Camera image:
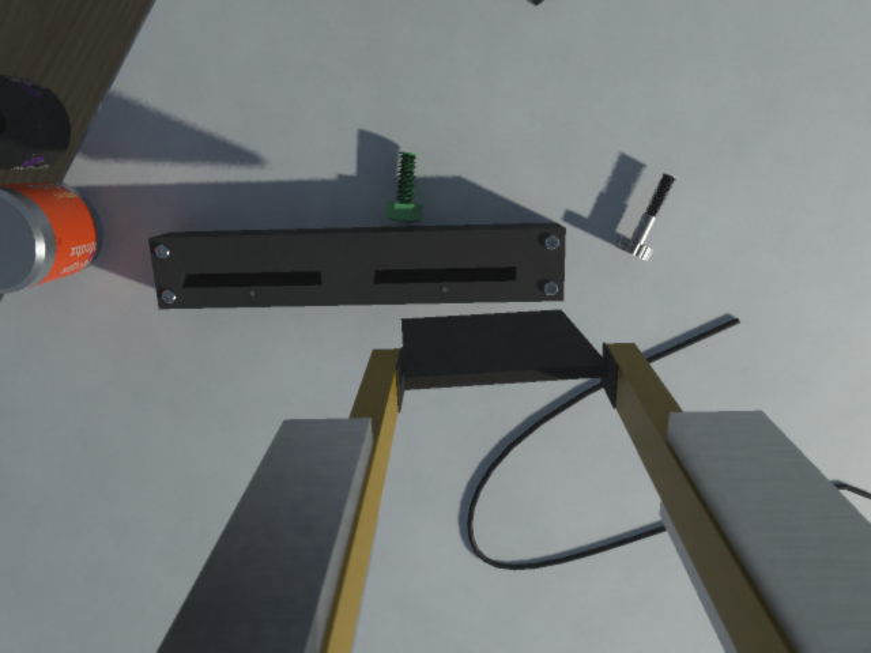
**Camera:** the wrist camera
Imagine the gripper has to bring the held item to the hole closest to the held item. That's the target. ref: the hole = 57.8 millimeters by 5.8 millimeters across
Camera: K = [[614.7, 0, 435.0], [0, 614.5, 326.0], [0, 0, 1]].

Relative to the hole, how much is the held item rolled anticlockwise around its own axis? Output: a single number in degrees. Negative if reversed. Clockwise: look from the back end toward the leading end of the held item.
+0.7
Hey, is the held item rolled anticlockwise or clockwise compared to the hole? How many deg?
Anticlockwise, 0.7°
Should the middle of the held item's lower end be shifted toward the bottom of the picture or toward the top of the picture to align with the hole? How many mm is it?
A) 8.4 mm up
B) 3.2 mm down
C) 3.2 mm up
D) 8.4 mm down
A
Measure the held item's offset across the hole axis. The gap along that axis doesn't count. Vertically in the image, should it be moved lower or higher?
Higher
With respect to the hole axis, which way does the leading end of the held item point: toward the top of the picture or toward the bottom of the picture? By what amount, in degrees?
Up, 4.0°
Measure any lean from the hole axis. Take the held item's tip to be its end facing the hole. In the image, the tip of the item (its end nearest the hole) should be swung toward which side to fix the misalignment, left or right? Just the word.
right
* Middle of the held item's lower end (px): [481, 319]
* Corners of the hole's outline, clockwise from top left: [372, 269], [516, 266], [516, 281], [373, 284]
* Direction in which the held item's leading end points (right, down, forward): [-0.07, -0.33, 0.94]
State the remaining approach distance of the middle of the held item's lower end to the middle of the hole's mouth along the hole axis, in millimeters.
Unclear when looking along the axis: about 26 to 52 mm. A side view would settle it.
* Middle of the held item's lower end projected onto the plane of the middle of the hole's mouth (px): [477, 296]
